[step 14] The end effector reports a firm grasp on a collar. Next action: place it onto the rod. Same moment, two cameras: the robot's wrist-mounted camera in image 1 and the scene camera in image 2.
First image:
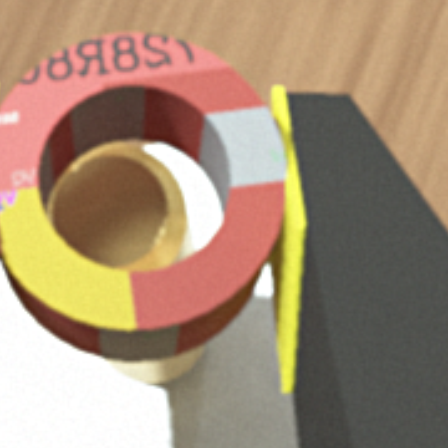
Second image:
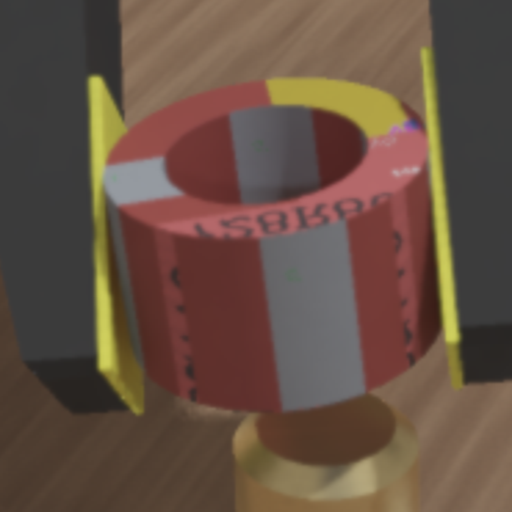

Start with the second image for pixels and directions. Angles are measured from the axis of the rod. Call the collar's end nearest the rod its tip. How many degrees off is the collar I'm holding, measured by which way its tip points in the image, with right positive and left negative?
5°
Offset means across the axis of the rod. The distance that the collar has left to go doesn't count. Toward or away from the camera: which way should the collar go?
Toward the camera
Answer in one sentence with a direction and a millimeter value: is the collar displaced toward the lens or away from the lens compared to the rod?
It is displaced 4 mm away from the lens.
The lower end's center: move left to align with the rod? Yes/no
No
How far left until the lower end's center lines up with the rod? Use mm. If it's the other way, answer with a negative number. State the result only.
-3
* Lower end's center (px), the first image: (133, 224)
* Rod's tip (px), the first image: (109, 211)
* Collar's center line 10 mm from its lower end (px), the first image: (133, 197)
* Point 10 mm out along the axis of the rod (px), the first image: (100, 184)
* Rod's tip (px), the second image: (325, 424)
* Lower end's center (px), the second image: (287, 323)
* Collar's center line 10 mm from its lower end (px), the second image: (274, 226)
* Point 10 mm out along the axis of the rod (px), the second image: (323, 329)
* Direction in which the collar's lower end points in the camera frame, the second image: [0.12, 0.88, 0.46]
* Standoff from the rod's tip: 8 mm
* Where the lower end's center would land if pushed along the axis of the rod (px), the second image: (289, 400)
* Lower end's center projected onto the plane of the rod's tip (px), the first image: (139, 245)
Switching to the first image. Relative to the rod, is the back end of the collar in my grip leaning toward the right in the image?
Yes
